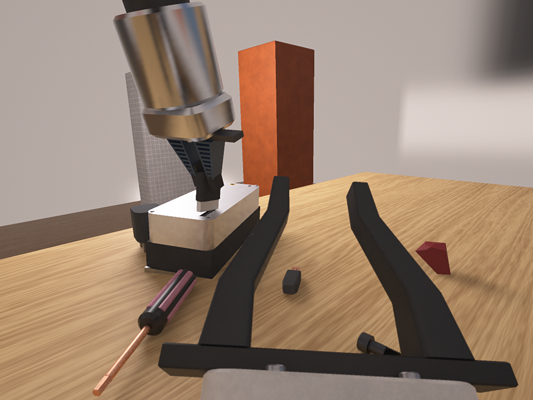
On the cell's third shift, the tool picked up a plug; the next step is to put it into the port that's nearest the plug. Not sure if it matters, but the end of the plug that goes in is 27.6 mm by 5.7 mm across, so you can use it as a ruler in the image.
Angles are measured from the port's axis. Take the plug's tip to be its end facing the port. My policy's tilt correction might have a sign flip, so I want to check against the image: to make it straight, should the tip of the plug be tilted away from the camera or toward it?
The tip should be tilted away from the camera.
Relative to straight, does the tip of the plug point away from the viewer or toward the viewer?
toward
